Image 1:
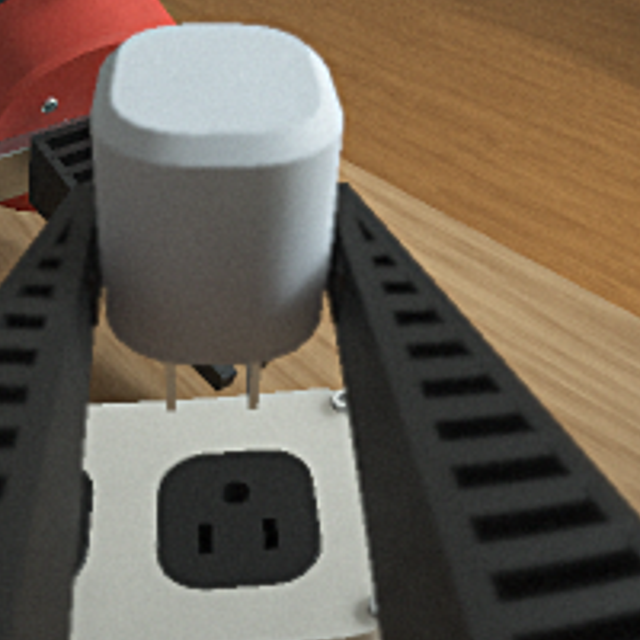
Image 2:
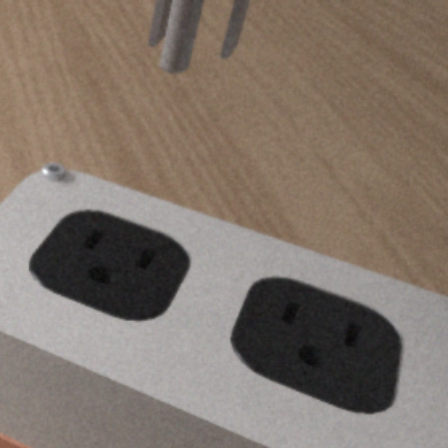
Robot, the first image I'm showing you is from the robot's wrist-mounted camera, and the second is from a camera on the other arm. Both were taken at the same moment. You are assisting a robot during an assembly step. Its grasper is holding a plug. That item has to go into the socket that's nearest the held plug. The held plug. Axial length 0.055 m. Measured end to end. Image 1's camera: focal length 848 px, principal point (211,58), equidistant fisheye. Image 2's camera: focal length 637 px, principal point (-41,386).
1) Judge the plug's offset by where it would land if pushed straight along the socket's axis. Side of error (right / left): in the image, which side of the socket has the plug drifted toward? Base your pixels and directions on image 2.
Right

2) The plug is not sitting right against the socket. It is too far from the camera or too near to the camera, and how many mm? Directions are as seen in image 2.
Too far from the camera, by 1.3 mm.

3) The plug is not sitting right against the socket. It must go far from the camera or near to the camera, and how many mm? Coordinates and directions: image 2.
Near to the camera, by 1.3 mm.

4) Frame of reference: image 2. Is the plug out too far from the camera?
Yes

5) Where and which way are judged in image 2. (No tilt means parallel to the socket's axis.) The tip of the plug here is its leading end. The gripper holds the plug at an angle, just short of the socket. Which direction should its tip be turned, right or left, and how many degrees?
Left, 5 degrees

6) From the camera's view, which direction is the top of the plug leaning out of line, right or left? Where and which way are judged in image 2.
Left
